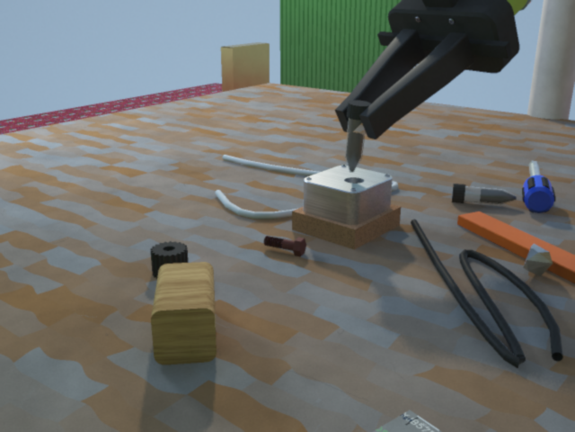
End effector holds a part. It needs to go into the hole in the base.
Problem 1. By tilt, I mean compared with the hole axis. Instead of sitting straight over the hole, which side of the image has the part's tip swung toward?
Left
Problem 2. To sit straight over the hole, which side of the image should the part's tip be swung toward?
Right
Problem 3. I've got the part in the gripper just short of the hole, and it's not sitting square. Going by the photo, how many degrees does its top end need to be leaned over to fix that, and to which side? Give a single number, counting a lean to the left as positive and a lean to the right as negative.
4°
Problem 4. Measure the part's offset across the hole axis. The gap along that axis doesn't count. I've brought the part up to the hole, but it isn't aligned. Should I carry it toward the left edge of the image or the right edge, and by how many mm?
The right edge, 2 mm
